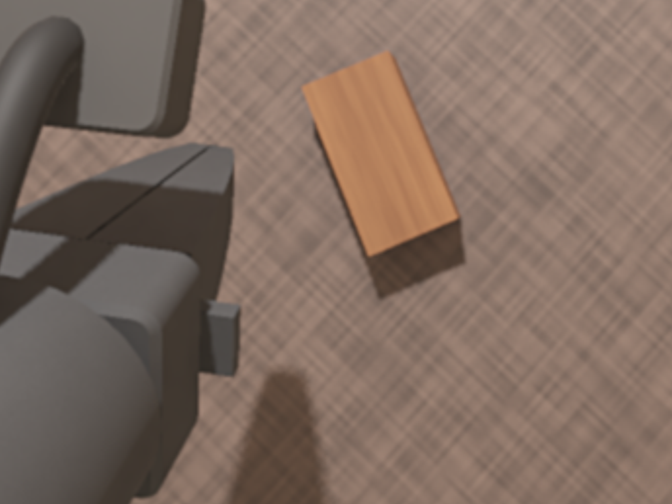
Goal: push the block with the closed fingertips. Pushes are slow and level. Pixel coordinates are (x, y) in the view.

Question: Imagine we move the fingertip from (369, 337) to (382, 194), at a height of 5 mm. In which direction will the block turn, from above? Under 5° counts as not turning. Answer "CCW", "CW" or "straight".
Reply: straight
